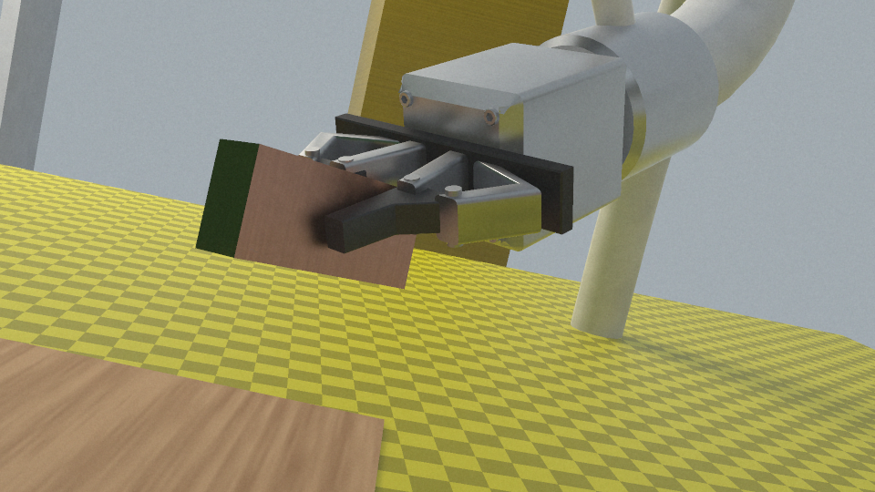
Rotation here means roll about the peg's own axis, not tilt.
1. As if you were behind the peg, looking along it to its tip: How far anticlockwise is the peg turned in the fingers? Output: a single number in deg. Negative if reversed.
-6
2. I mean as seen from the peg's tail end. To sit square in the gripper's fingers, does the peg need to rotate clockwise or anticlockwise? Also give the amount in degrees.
6 degrees anticlockwise
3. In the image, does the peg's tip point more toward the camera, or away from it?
Toward
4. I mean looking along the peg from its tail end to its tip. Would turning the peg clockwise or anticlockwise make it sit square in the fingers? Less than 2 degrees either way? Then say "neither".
Anticlockwise
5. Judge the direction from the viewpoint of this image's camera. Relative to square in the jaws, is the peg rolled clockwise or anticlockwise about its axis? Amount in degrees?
6 degrees anticlockwise
